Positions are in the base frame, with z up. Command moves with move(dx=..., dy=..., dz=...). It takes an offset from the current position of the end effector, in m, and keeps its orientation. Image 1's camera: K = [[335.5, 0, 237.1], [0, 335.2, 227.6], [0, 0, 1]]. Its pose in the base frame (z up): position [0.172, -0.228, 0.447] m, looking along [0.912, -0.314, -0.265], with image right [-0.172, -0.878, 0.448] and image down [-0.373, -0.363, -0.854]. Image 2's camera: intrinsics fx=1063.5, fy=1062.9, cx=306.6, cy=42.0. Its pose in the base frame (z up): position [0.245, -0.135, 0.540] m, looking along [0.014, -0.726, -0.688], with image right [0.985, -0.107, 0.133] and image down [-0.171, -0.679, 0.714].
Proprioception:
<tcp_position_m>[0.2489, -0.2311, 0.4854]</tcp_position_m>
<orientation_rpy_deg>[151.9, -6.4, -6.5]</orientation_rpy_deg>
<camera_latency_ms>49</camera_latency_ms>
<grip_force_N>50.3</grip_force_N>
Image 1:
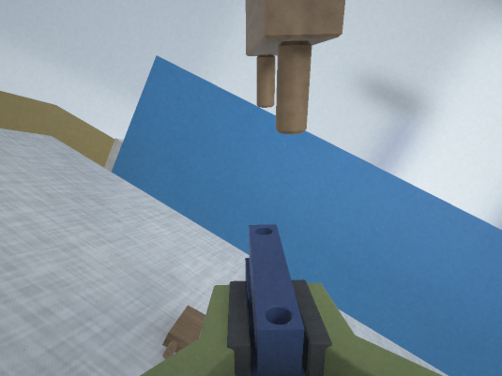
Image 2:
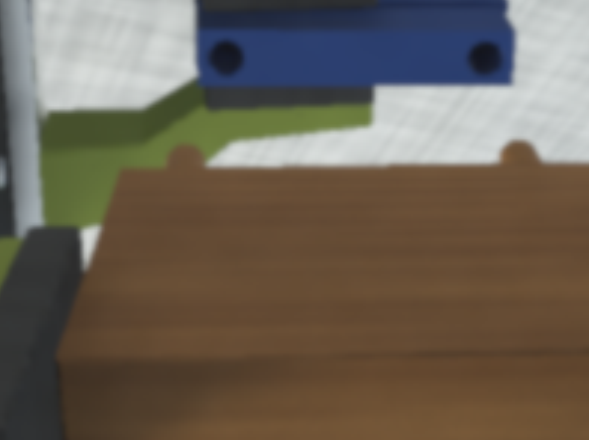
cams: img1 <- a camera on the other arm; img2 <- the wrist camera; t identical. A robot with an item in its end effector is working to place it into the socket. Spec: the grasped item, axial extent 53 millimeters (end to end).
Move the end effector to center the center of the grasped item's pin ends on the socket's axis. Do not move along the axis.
move(dx=0.0032, dy=-0.0003, dz=0.0003)
